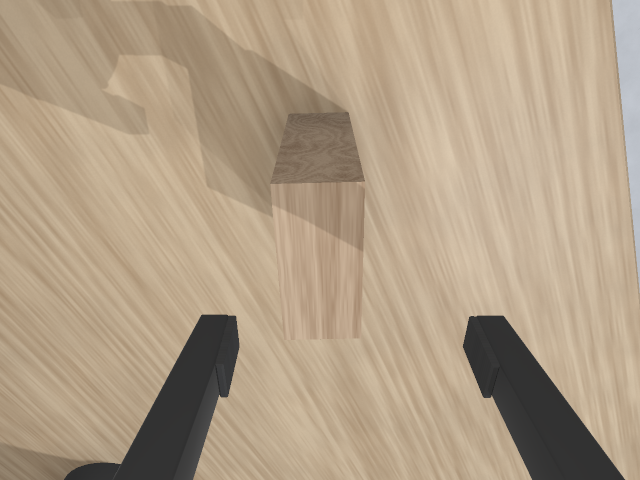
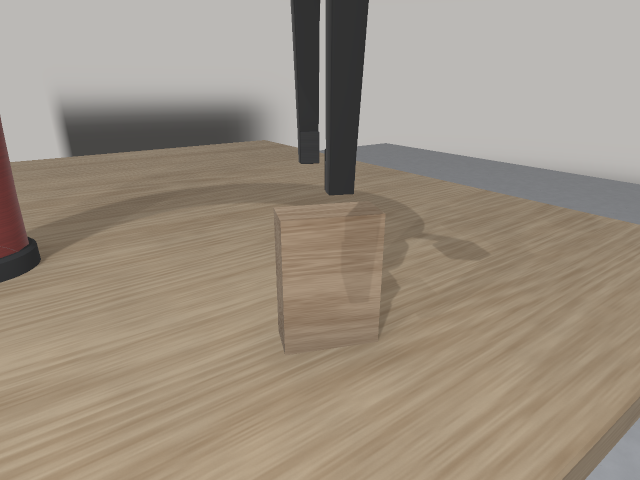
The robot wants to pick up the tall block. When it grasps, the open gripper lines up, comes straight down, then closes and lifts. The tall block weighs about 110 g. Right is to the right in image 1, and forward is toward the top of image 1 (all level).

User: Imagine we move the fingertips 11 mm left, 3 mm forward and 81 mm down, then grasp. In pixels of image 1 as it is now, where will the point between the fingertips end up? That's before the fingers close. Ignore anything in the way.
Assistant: [317, 209]

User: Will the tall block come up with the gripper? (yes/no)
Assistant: yes

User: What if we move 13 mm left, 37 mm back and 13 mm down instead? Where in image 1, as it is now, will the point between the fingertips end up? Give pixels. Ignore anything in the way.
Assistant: [312, 383]

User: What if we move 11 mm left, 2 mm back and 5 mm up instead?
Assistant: [317, 345]

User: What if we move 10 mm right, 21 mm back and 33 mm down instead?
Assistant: [371, 315]

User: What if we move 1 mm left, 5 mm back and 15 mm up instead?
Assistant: [352, 379]
